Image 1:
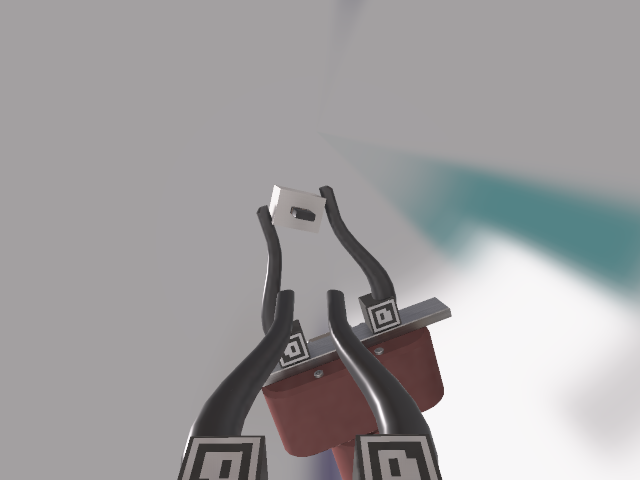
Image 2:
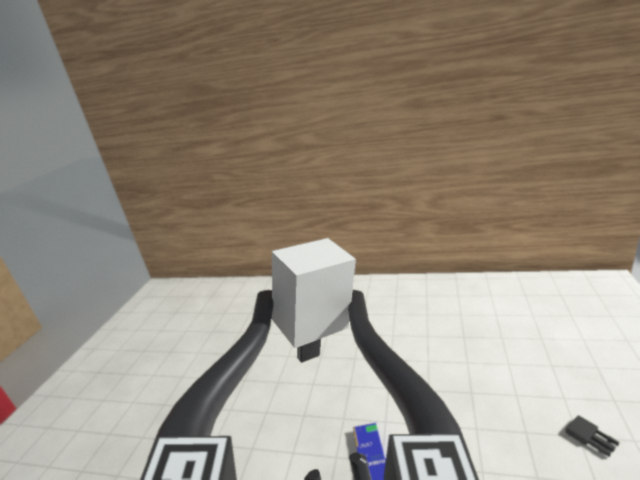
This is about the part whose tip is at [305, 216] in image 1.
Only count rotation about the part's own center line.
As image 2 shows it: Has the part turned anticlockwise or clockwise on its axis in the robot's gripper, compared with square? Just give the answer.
Anticlockwise

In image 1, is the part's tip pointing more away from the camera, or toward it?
Toward

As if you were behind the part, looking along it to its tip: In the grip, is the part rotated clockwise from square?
No

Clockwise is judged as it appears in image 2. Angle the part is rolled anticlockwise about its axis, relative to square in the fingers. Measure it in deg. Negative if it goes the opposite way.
31

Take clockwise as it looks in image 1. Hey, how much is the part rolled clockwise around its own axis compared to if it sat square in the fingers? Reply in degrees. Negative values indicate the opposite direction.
31
